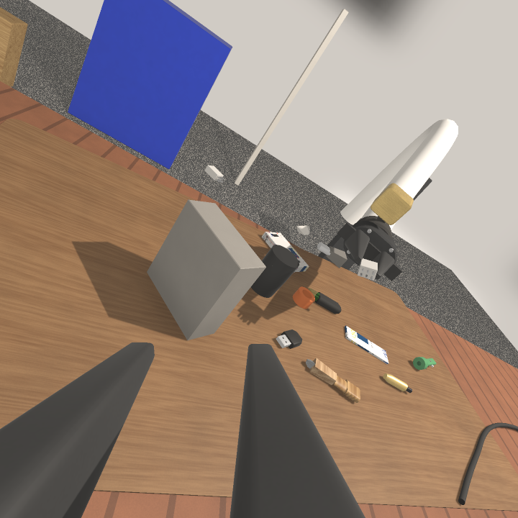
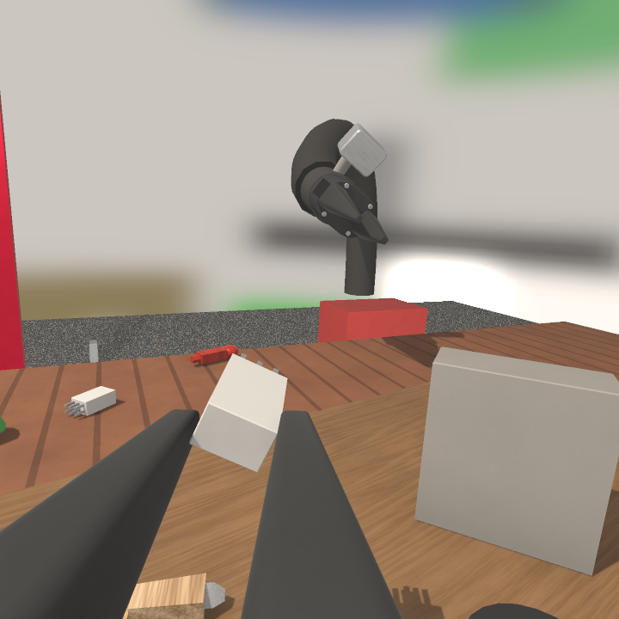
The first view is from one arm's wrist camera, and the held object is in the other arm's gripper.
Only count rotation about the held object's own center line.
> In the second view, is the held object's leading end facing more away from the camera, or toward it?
away
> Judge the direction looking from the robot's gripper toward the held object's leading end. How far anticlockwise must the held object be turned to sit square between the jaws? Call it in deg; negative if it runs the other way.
26
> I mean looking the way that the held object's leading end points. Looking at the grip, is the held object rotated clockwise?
yes
